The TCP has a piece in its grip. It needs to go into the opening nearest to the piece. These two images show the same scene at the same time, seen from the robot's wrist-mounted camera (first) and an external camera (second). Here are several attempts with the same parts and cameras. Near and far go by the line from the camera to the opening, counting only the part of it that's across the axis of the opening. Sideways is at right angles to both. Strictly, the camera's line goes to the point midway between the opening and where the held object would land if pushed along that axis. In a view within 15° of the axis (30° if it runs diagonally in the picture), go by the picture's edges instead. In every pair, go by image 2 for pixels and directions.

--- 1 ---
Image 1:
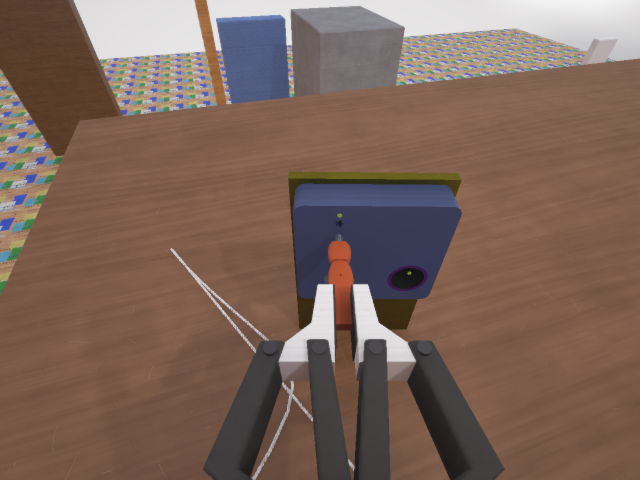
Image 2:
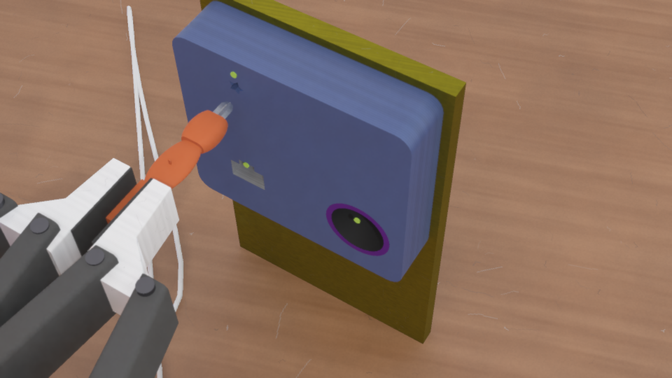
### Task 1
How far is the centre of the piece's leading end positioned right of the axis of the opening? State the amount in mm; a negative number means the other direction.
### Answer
1.9
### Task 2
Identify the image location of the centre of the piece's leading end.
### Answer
(230, 104)

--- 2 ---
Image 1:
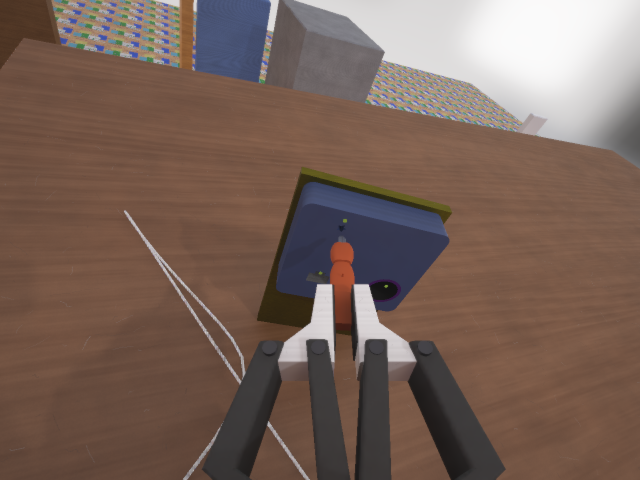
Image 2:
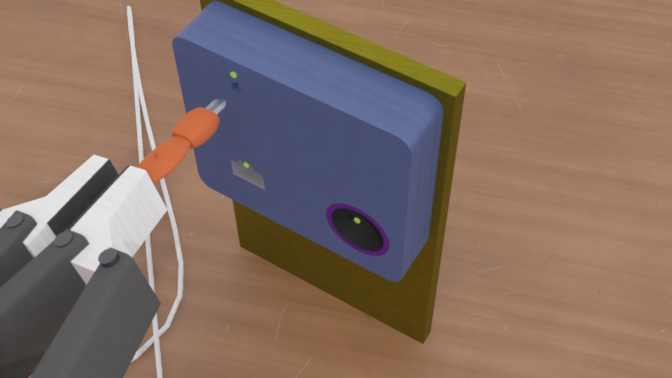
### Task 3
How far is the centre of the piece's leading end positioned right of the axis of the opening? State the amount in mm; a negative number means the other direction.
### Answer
0.0
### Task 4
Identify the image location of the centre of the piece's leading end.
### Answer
(223, 100)

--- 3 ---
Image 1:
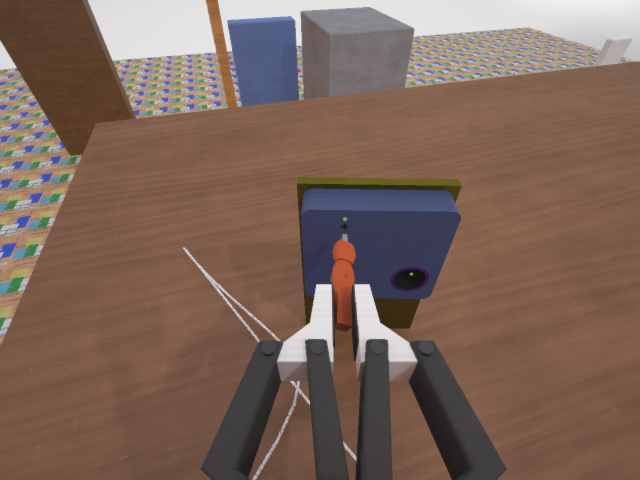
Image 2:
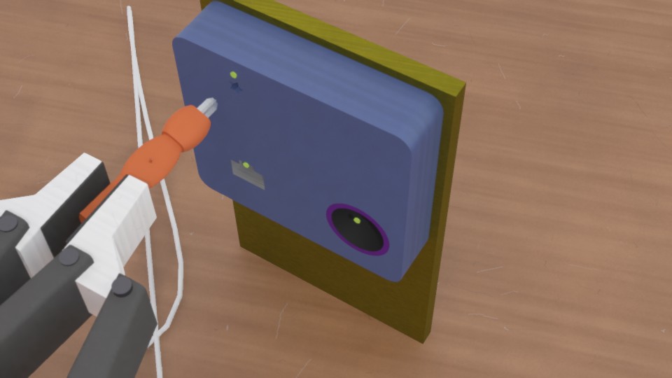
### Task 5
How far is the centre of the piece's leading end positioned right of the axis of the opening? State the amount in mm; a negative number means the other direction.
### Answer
-1.8
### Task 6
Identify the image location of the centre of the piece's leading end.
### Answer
(214, 100)

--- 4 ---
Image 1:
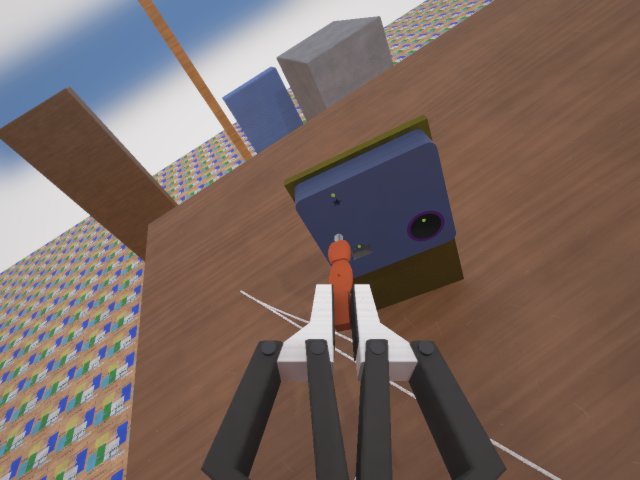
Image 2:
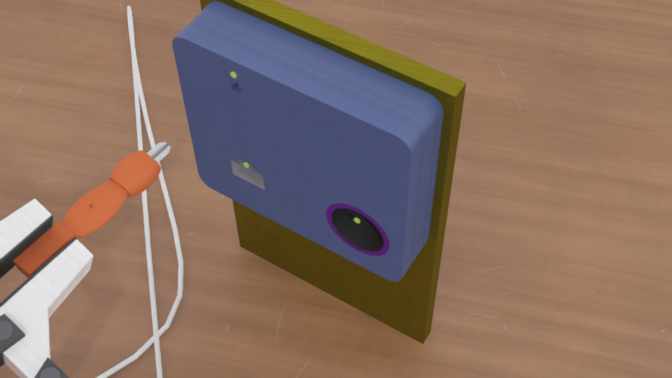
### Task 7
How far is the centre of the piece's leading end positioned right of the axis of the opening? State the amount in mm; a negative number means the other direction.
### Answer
-2.9
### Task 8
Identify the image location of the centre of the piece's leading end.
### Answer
(167, 145)

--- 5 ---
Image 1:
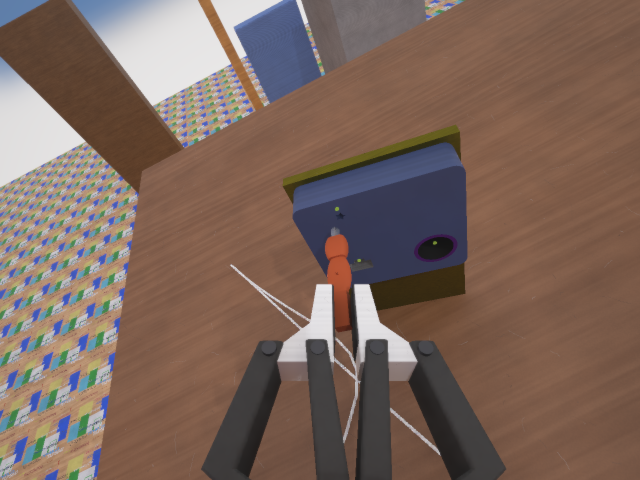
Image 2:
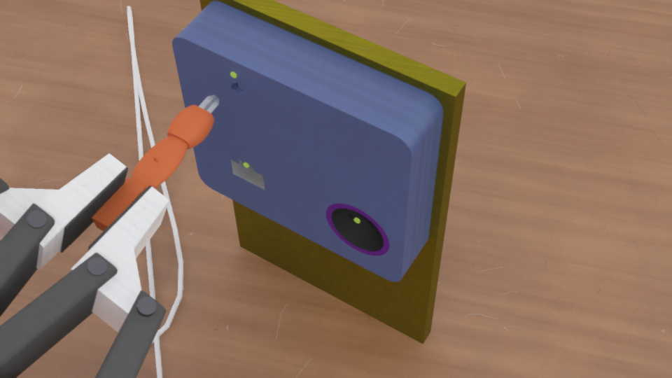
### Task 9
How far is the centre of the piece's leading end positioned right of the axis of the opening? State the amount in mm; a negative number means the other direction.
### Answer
-2.1
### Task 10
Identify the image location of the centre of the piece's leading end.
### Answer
(216, 97)

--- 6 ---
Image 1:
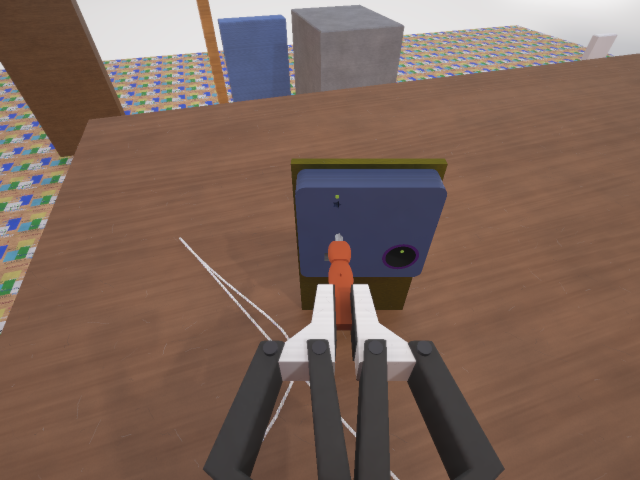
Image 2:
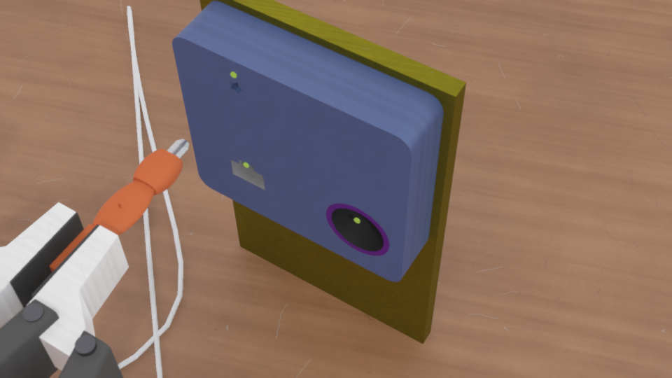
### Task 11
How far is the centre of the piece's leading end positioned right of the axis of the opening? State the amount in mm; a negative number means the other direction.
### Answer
0.0
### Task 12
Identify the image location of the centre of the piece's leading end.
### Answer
(185, 141)
